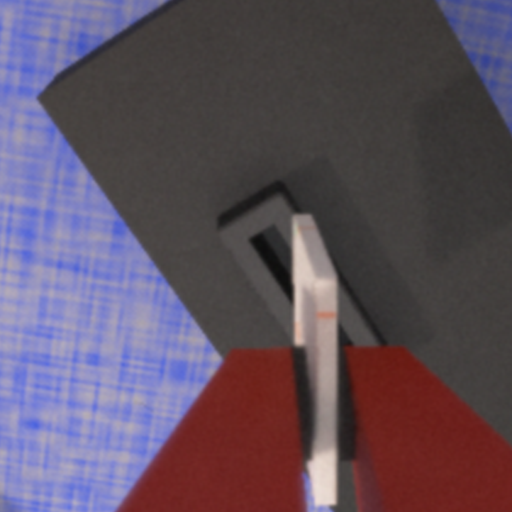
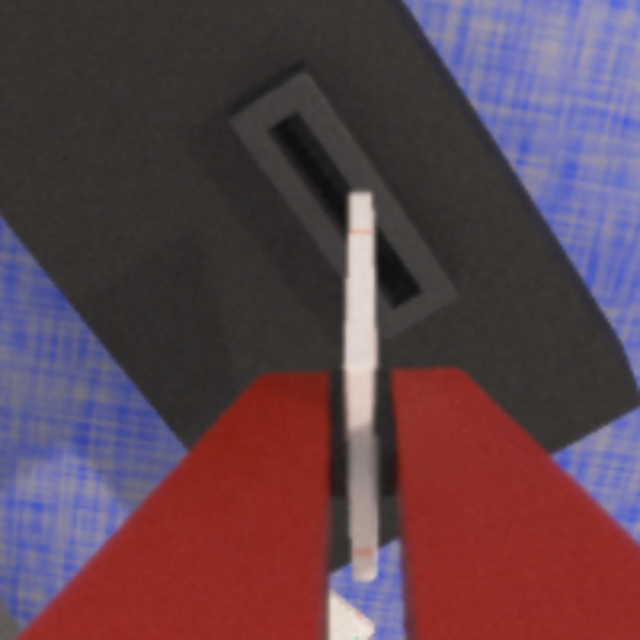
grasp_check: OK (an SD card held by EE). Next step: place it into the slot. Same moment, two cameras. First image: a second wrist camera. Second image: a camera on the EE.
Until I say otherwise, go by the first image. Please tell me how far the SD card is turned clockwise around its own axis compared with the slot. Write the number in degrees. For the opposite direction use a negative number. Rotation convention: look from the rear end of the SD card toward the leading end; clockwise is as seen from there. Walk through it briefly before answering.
Across its leading end, its midline runs from (294, 307) to (311, 307)
Matched to the slot, that would run from (295, 311) to (309, 302)
So it's rolled about 31° clockwise
Answer: 31
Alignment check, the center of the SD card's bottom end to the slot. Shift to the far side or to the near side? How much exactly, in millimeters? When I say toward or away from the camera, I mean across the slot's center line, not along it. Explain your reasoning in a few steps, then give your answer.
The first image: leading end at (302, 307), slot at (311, 307)
The second image: leading end at (364, 293), slot at (346, 212)
Let g be the gap along the axis, d the offset away from the first image's camera, and s the offset to the right in the first image
s ≈ -1.1 mm
In the first image it looks -0.1 mm out along the axis: 0.39 g + 0.92 d + 0.01 s = -0.1
In the second image it looks 8.6 mm out along the axis: 0.36 g - 0.92 d + 0.15 s = 8.6
Solving: g = 11.6 mm, d = -5.0 mm
Answer: Far side, 5.0 mm
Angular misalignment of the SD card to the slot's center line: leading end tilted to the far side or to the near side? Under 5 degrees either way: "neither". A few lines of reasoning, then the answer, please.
If it were straight, the SD card would be seen about 23° from end-on
It's seen about 16° from end-on
Its rear end leans 23 - 16 = 7° to the near side, so its leading end points to the far side
Answer: Far side
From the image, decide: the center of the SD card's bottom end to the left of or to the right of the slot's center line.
Left
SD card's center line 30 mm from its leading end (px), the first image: (324, 389)
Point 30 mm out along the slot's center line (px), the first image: (326, 409)
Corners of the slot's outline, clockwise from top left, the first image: (247, 239), (274, 223), (371, 371), (346, 385)
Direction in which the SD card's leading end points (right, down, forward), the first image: [-0.05, -0.31, 0.95]
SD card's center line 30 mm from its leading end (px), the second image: (361, 466)
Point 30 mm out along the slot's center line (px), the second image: (346, 327)
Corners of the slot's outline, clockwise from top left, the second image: (265, 130), (297, 110), (423, 292), (393, 310)
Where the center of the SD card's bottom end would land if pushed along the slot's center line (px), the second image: (363, 252)
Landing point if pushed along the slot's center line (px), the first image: (298, 274)
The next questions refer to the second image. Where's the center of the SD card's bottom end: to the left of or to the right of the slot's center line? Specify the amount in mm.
Right, 1.9 mm
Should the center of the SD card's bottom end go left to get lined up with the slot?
Yes
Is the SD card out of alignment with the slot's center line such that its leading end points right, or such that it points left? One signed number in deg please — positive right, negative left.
1
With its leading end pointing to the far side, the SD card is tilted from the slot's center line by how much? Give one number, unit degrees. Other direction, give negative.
-7
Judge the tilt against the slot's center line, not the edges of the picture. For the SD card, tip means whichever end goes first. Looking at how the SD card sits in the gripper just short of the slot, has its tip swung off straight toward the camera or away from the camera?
Its tip has swung 7° toward the camera.
